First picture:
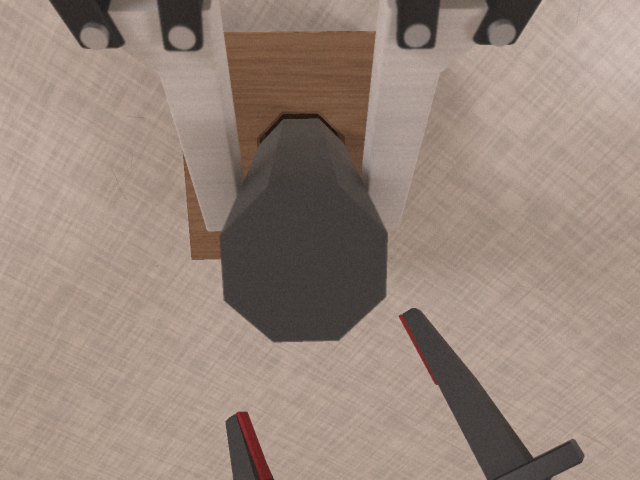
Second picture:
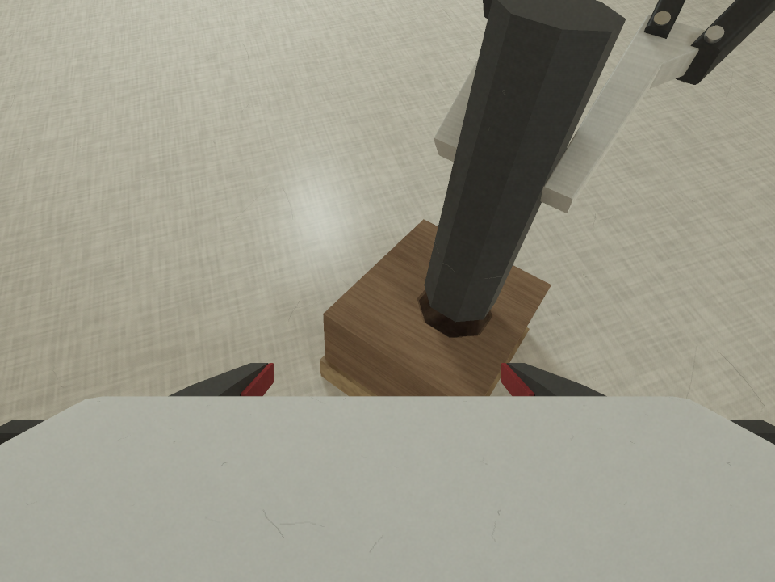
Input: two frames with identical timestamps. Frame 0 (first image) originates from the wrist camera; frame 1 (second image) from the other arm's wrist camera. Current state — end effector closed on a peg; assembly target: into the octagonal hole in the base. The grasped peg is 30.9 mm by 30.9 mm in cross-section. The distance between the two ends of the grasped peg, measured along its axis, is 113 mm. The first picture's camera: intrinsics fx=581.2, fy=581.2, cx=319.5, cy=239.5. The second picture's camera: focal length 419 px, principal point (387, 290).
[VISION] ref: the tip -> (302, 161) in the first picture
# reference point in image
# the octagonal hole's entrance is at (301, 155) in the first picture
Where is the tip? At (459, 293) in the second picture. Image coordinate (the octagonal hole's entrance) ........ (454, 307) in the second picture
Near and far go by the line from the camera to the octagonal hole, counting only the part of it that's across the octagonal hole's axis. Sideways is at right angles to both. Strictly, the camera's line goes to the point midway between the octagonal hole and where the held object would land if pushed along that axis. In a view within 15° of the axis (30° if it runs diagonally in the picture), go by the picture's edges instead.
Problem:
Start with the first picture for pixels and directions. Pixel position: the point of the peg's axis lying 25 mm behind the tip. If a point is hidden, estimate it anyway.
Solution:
(302, 174)
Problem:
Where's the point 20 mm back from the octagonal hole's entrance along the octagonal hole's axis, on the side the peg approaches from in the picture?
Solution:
(301, 165)
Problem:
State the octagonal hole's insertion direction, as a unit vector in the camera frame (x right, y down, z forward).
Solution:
[-0.03, -0.30, 0.95]
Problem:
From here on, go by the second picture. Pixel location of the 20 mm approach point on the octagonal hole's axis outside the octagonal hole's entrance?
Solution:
(464, 279)
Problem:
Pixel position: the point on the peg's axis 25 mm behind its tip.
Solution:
(473, 254)
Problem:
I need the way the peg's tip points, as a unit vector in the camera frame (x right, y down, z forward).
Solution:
[-0.09, 0.64, 0.76]
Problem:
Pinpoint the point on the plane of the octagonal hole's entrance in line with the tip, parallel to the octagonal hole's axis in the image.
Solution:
(454, 307)
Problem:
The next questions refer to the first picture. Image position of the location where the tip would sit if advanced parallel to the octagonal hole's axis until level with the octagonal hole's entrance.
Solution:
(302, 156)
